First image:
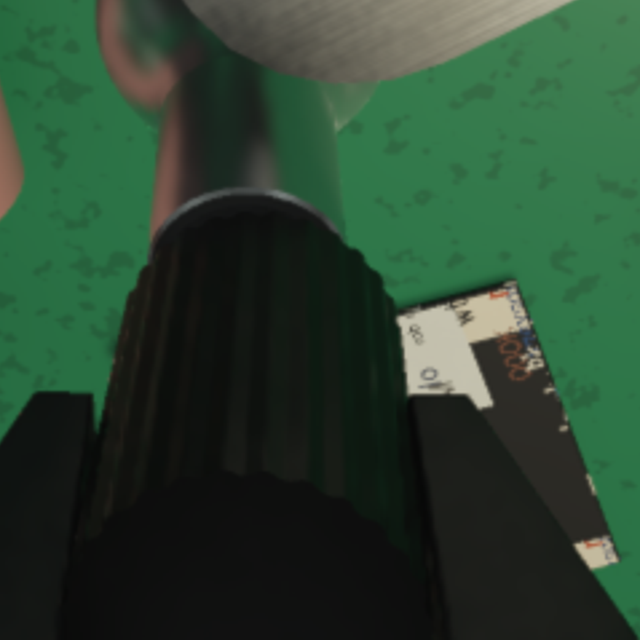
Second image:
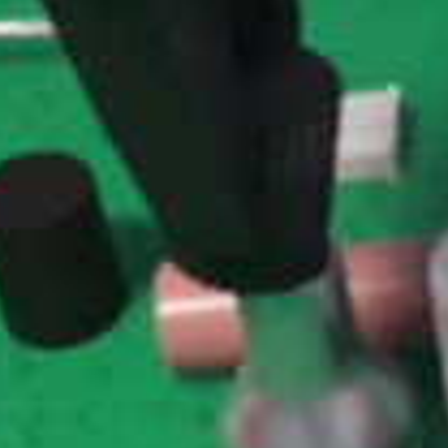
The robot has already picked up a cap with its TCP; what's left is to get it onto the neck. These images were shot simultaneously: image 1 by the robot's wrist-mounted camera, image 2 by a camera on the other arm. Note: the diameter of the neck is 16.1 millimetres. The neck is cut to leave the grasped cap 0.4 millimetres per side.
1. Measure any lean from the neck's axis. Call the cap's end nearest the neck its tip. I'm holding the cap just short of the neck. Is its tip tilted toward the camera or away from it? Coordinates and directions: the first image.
Away from the camera.
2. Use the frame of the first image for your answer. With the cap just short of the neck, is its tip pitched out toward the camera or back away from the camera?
Back away from the camera
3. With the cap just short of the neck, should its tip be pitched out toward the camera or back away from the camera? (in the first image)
Out toward the camera
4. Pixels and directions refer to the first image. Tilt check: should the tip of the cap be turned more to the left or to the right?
left
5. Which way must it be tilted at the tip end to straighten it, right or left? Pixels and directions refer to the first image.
left
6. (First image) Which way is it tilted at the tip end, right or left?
right
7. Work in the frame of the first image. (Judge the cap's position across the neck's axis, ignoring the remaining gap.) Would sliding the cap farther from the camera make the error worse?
Yes
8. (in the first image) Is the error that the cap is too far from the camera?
Yes
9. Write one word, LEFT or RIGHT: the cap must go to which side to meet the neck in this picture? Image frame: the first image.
LEFT
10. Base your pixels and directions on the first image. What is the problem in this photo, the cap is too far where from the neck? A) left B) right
B
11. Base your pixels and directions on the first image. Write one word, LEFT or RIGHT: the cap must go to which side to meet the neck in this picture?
LEFT
